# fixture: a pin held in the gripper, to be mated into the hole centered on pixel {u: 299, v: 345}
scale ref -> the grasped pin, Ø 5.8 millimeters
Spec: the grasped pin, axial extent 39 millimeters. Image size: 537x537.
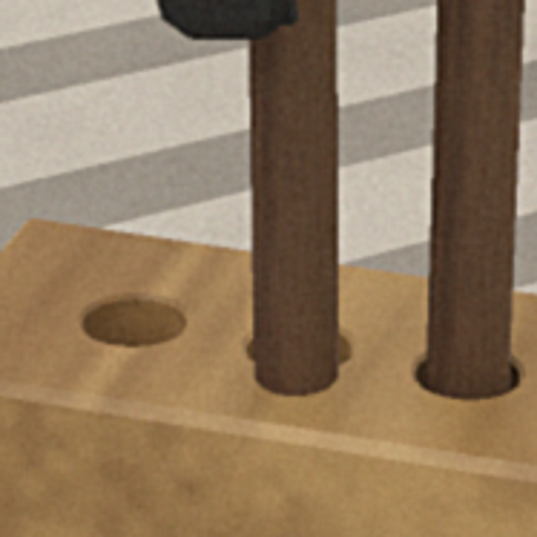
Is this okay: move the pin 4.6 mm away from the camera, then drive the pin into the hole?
Not yet. Swing the pin's upper end 3° away from the camera, pivoting on its tip. Then make that move, and slide it straight in.

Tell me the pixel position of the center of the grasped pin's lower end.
[296, 373]

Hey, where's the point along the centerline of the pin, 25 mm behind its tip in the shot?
[293, 48]

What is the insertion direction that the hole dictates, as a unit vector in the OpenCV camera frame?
[-0.04, 0.91, 0.42]

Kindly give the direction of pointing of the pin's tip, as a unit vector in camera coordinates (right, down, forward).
[-0.03, 0.88, 0.47]

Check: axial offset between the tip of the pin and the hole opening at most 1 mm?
yes

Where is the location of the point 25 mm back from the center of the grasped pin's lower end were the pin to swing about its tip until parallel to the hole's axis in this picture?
[300, 39]
